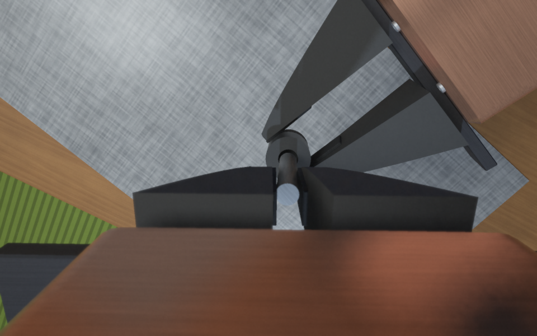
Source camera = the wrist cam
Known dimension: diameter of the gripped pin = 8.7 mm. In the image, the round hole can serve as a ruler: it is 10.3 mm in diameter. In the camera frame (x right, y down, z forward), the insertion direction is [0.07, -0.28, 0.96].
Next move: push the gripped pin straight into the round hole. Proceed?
Yes. It's lined up and straight, so slide it straight in.
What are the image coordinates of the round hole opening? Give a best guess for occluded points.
(288, 159)
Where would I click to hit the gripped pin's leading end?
(288, 161)
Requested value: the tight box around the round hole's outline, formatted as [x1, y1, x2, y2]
[278, 149, 298, 168]
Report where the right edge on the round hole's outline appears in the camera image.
(298, 159)
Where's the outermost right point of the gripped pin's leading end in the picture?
(296, 161)
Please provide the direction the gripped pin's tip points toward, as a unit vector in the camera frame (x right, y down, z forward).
[0.08, -0.28, 0.96]
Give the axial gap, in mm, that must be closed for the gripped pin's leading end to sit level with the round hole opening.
Hard to tell from nearly end-on: about 0 to 6 mm. A side view would help.
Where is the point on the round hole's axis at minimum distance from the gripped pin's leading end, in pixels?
(288, 160)
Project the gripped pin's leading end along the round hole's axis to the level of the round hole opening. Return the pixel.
(288, 159)
